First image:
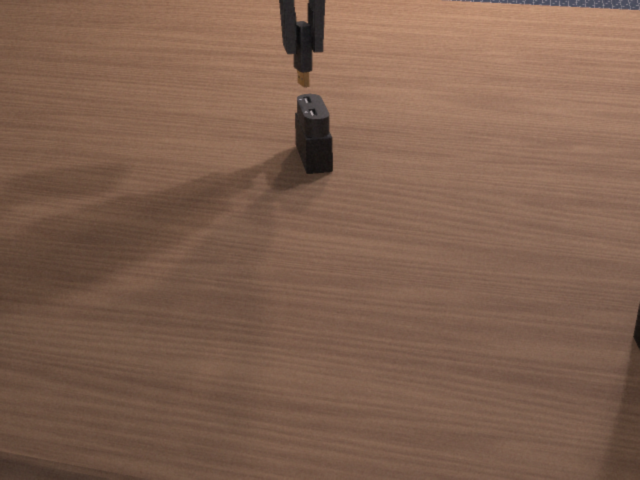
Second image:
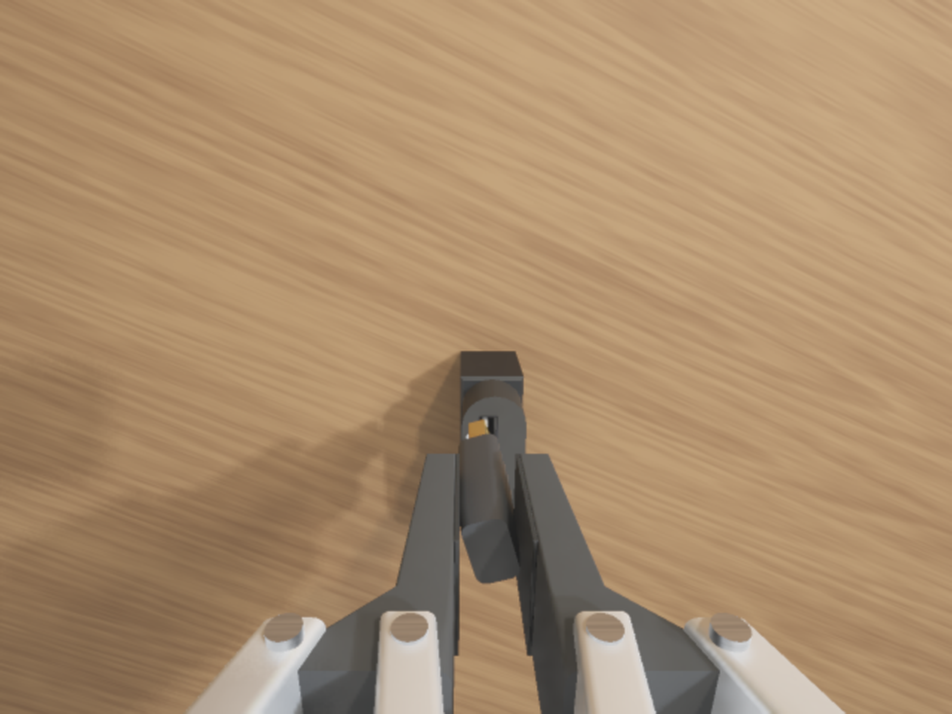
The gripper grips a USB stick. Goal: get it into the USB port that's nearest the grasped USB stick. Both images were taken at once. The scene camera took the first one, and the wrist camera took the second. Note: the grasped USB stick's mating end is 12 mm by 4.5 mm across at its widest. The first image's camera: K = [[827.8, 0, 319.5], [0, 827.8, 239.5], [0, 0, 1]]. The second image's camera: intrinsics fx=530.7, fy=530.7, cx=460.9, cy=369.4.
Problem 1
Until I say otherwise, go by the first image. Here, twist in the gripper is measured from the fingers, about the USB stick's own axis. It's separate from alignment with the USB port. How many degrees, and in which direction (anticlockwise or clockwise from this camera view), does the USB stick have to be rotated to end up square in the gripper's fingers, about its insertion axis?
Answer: 16°, clockwise
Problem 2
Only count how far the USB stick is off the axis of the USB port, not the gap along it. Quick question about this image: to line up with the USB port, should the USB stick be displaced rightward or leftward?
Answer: It should be displaced rightward.
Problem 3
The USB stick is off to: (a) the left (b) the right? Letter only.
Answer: a
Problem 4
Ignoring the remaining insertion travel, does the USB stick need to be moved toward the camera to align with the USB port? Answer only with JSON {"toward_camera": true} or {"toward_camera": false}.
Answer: {"toward_camera": true}
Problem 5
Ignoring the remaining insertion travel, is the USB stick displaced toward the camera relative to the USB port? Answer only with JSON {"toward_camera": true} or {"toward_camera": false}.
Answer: {"toward_camera": false}
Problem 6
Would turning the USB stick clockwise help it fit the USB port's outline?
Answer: Yes.
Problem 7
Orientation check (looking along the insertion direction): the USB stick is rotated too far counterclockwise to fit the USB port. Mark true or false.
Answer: True
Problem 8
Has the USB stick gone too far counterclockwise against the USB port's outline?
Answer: Yes
